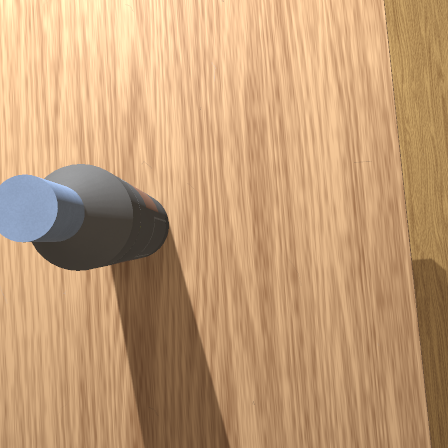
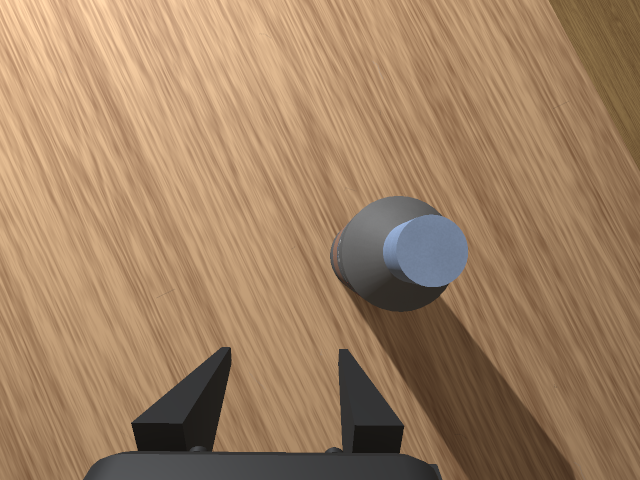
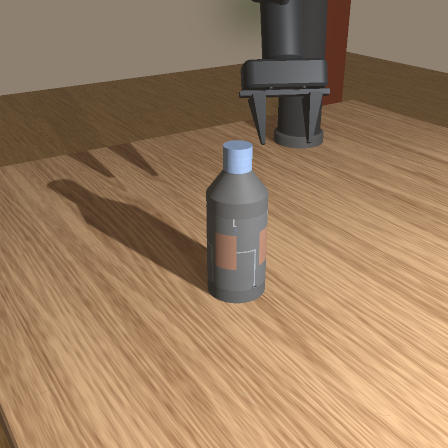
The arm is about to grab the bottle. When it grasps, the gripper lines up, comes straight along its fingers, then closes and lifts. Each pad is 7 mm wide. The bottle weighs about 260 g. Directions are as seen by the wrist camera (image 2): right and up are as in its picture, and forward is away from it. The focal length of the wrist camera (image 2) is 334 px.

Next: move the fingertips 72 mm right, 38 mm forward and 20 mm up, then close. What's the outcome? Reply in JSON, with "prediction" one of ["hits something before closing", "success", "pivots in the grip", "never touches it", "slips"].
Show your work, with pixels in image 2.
Open fingertips: (385, 291) and (469, 293)
Their height above the table: 108 mm
Way in: a finger hits the bottle at (391, 298).
Answer: {"prediction": "hits something before closing"}
